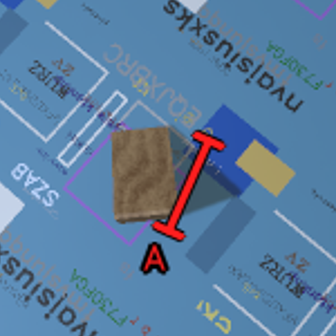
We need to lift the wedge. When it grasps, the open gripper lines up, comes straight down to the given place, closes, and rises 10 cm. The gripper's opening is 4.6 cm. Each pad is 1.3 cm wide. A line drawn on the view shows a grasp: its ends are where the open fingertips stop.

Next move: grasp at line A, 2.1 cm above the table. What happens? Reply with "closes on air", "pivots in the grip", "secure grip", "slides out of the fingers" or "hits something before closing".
slides out of the fingers
